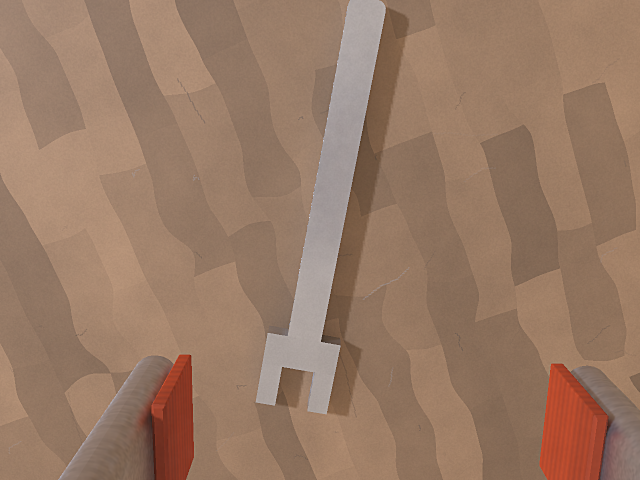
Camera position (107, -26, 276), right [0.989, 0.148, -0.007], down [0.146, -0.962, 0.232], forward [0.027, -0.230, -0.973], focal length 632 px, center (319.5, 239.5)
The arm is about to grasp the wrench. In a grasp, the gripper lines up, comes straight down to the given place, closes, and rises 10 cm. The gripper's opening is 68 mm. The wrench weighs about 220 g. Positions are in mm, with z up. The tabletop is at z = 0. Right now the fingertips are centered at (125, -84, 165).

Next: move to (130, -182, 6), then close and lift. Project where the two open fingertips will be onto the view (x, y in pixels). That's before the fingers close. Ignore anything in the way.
(251, 430) and (395, 434)

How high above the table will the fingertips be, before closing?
6 mm

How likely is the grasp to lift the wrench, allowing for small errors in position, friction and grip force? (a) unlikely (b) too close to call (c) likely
b

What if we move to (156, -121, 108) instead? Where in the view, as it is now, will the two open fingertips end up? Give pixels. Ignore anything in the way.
(325, 438) and (555, 443)

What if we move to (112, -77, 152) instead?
(148, 334) and (471, 341)

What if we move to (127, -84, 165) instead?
(202, 407) and (553, 416)

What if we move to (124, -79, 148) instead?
(209, 342) and (521, 350)

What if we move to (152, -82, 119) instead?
(330, 328) and (587, 334)
